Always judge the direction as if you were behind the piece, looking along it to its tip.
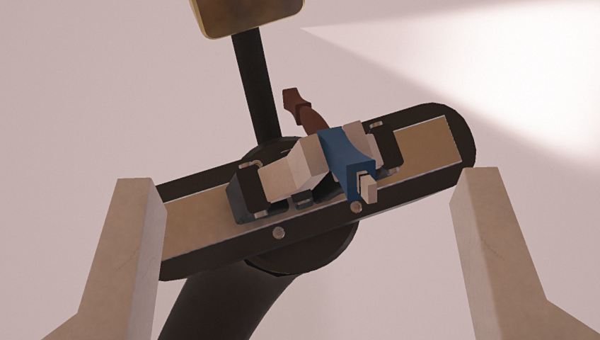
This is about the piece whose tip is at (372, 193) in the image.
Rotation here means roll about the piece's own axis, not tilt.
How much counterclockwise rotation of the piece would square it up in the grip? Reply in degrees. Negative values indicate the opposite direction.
-7
